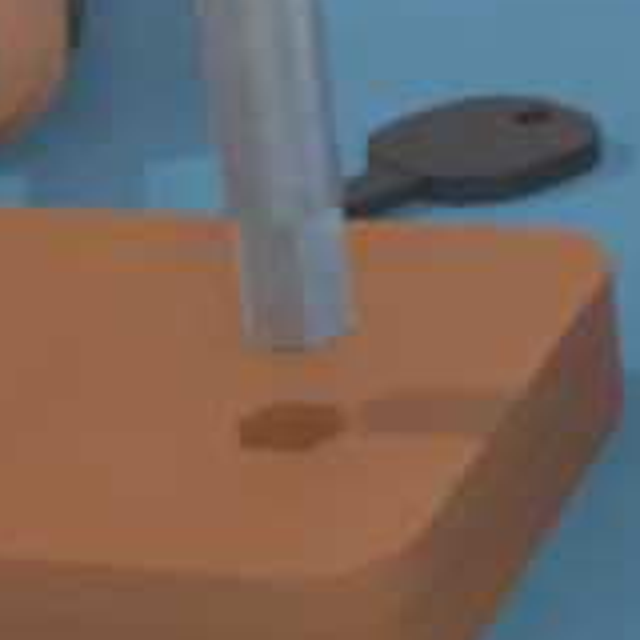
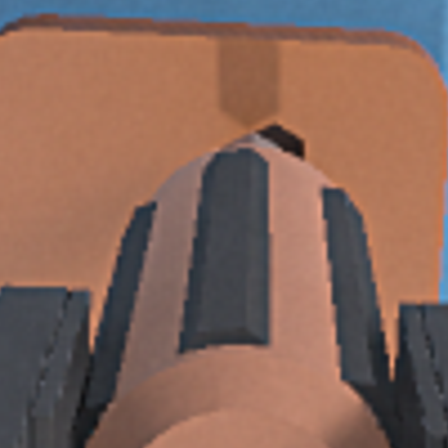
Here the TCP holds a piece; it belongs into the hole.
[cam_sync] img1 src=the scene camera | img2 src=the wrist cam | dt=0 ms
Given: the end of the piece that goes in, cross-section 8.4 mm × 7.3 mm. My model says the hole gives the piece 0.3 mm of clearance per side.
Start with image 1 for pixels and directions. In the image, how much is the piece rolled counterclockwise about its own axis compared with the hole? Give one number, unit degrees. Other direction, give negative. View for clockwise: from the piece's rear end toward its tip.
0
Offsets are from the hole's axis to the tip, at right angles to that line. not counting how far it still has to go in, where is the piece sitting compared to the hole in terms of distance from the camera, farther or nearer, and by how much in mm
farther, 2.3 mm
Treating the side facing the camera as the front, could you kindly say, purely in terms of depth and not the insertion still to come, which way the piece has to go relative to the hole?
Toward the front
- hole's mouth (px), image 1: (291, 426)
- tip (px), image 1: (300, 333)
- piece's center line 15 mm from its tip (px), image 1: (276, 135)
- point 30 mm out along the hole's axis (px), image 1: (242, 24)
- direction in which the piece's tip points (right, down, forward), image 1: [0.10, 0.92, 0.38]
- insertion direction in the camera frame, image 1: [0.10, 0.92, 0.38]
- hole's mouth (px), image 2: (272, 157)
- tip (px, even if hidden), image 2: (251, 164)
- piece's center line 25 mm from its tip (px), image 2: (249, 211)
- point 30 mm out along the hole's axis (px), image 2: (273, 213)
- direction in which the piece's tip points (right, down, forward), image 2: [0.01, -0.22, 0.98]
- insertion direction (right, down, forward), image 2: [0.01, -0.22, 0.98]
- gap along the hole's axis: 6.1 mm
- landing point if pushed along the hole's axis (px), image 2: (251, 153)
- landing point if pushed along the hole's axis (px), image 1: (309, 410)
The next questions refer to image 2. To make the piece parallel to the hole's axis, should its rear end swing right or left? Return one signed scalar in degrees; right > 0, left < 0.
0
